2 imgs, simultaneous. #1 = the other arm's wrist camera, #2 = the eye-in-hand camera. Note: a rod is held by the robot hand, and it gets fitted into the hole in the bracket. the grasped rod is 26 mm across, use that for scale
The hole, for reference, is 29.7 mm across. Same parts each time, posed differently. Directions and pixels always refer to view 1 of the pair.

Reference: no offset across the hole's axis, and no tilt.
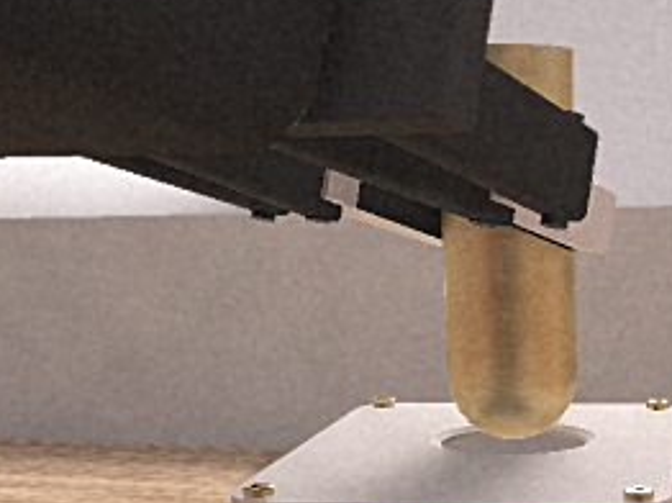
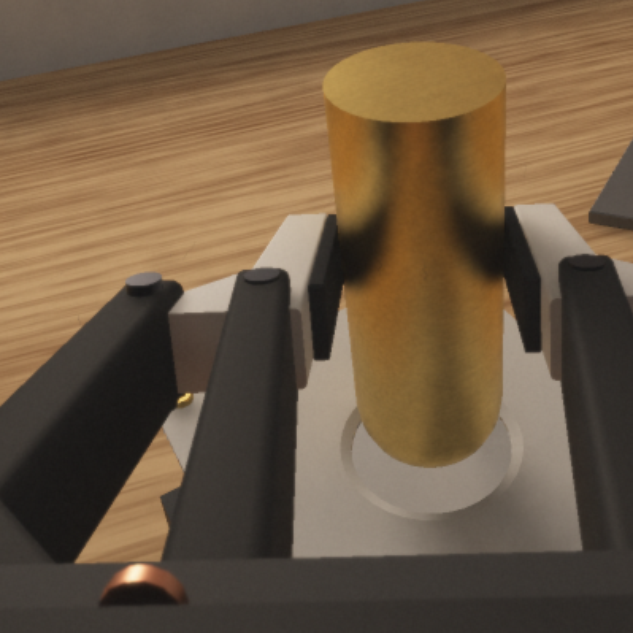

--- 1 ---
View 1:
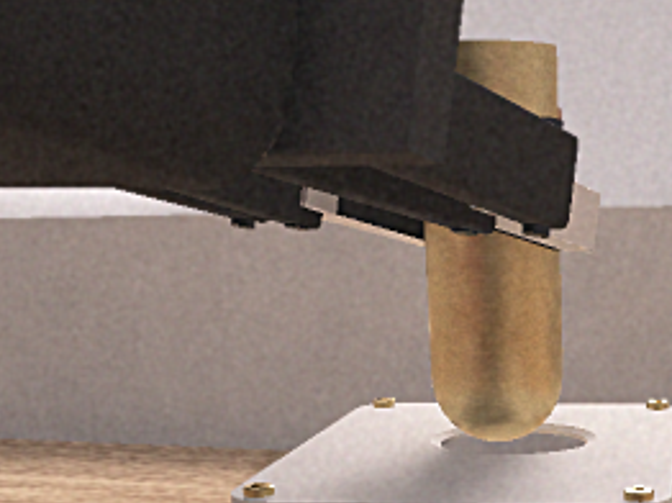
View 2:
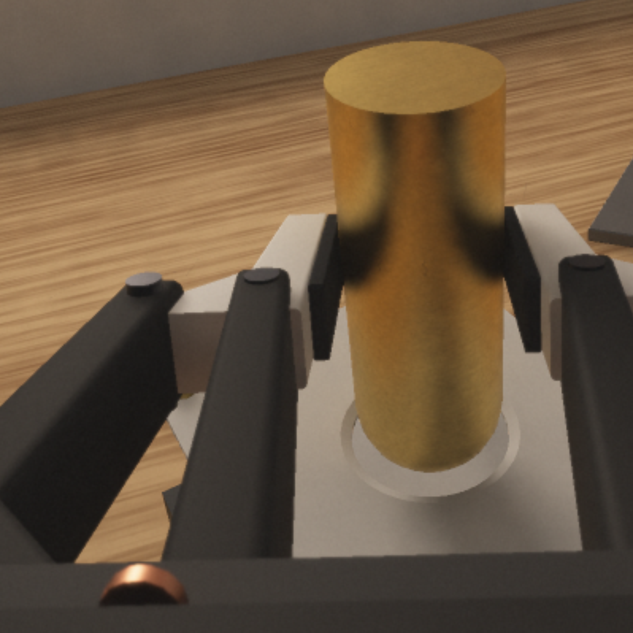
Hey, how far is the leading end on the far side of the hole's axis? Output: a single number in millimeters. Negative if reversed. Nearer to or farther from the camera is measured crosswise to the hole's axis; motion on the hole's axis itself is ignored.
-3.6

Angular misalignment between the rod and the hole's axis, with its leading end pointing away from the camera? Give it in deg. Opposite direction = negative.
0

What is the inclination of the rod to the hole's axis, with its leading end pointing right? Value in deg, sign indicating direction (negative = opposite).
0

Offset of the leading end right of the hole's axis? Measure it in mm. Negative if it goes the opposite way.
-3.0

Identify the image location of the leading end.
[499, 439]

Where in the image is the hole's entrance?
[514, 437]
